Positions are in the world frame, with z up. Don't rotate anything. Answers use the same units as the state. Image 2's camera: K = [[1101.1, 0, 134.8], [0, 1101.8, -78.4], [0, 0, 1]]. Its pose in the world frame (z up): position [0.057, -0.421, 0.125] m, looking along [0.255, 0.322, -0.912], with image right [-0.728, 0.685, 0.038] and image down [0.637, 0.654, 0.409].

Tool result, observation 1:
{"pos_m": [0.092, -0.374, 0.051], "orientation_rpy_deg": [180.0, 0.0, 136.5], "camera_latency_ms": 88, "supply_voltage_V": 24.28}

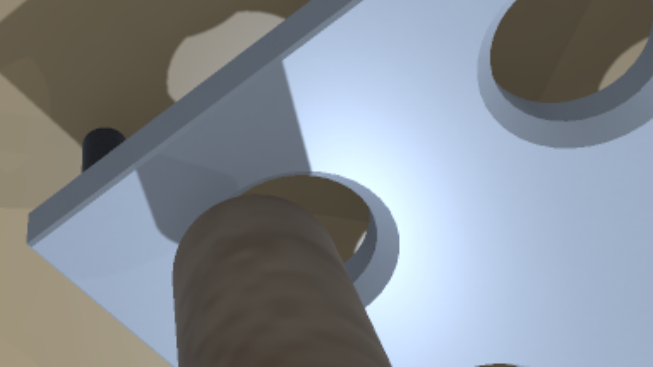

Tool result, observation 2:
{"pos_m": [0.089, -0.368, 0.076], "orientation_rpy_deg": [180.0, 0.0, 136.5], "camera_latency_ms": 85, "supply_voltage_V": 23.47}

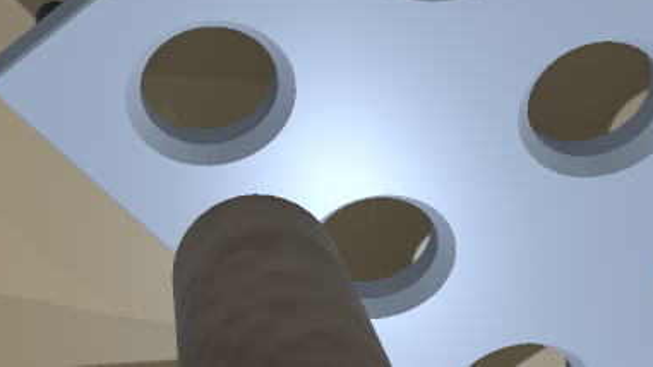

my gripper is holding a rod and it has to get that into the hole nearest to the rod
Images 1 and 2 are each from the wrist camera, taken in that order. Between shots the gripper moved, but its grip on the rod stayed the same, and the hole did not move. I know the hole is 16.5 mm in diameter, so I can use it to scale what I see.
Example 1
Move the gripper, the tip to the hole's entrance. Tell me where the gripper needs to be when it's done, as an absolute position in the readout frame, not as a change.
[0.090, -0.369, 0.046]
